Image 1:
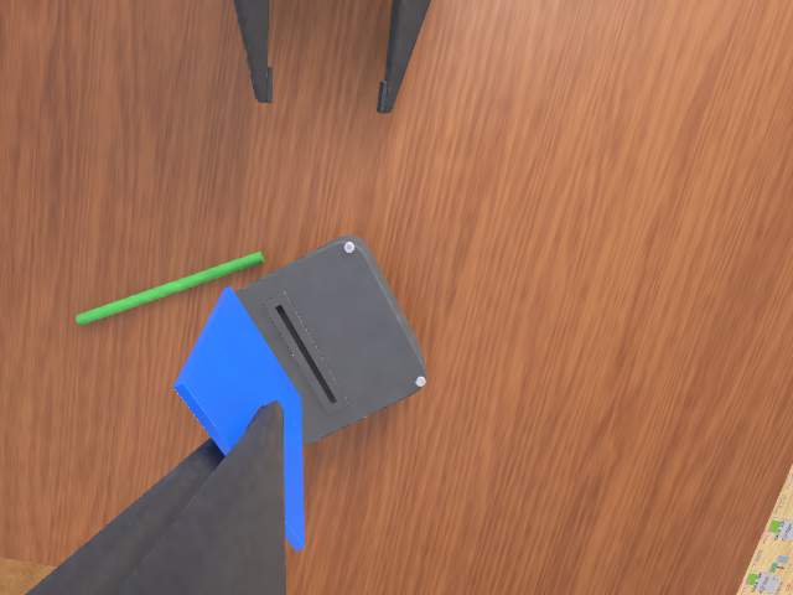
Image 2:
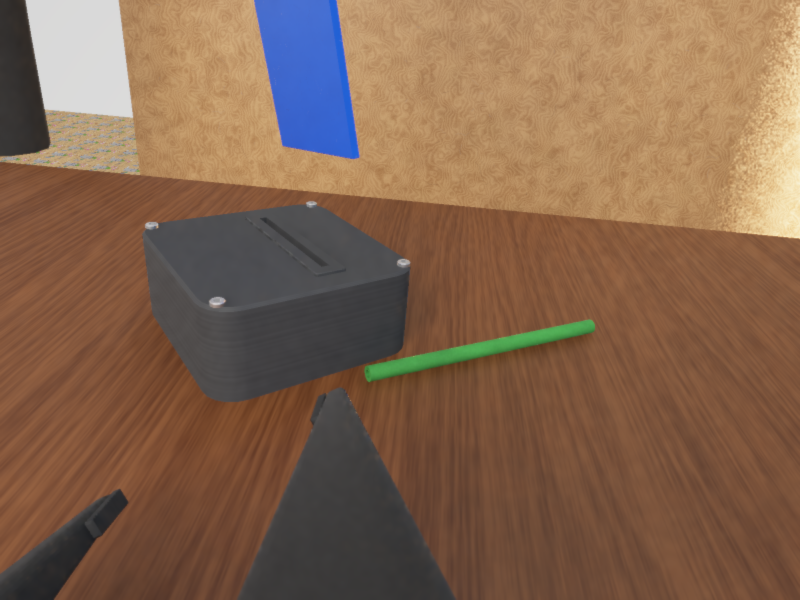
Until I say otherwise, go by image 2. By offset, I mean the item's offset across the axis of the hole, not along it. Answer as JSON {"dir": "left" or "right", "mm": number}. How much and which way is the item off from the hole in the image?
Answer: {"dir": "right", "mm": 9}

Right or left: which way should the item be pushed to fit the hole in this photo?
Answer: It should be pushed to the left.

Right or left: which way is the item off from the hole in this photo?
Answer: It's off to the right.

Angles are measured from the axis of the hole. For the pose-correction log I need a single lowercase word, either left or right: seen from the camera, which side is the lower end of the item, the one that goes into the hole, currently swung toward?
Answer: right

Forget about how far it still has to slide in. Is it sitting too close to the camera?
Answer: Yes

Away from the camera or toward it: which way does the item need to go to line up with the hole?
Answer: away

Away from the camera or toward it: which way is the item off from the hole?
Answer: toward

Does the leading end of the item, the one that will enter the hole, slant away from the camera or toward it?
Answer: toward
